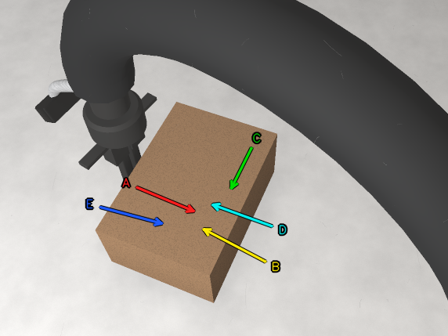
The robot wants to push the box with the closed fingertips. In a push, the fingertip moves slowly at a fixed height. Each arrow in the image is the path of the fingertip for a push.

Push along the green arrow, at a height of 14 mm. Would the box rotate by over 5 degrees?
Yes.
